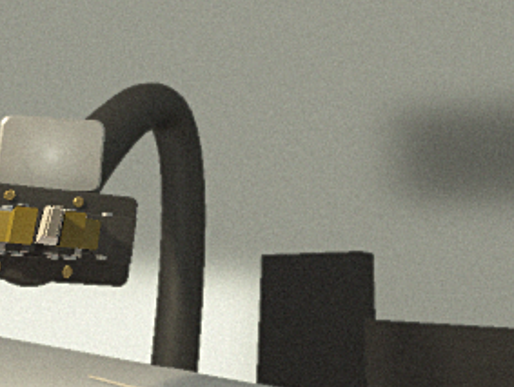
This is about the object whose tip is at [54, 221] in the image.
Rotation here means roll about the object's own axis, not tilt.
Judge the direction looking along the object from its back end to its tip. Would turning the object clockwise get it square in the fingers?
Yes
